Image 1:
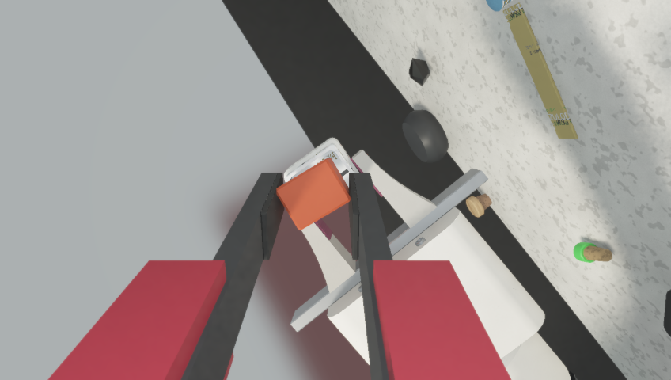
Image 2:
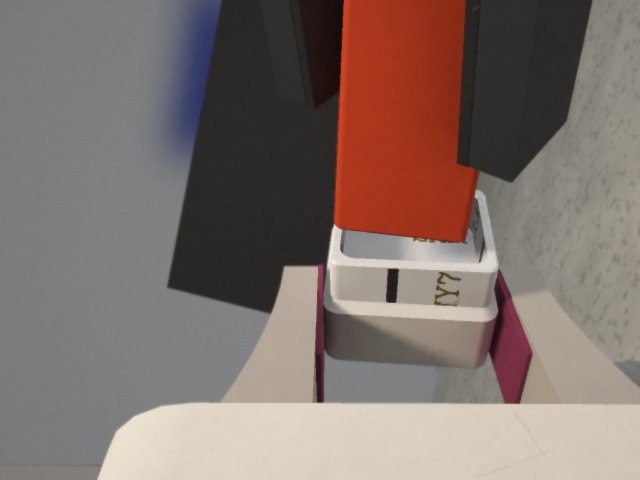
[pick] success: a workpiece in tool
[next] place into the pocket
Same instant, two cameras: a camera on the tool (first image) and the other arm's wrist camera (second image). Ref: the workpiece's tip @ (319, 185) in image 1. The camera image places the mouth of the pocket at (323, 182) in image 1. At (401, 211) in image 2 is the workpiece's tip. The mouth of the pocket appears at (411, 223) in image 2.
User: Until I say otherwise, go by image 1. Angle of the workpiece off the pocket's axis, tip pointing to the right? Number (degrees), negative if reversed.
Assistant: +1

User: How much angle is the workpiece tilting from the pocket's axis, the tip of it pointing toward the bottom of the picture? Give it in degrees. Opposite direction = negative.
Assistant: +6

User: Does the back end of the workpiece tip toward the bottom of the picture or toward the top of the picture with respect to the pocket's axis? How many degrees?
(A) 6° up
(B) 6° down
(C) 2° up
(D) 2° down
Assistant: A

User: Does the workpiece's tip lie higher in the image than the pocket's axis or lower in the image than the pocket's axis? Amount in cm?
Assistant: Lower, 0.12 cm

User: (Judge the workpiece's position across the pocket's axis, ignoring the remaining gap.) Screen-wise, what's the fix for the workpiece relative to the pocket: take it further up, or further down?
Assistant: Take it further up on the screen.

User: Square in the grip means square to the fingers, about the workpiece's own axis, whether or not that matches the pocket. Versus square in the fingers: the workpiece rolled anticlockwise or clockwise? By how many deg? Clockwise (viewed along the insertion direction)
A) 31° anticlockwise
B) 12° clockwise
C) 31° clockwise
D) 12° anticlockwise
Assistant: A

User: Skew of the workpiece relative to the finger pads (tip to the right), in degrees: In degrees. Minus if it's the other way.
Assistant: +1

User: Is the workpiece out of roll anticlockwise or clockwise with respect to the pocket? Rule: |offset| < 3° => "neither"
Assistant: Clockwise
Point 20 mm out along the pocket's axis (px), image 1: (321, 190)
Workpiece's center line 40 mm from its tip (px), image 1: (313, 194)
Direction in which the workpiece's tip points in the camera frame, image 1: [0.02, -0.09, 1.00]
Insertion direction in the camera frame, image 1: [0.00, -0.19, 0.98]
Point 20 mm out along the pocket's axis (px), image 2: (420, 125)
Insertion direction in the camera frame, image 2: [0.04, 0.77, 0.63]
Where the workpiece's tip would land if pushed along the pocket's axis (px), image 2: (400, 223)
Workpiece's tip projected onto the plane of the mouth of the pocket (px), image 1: (319, 184)
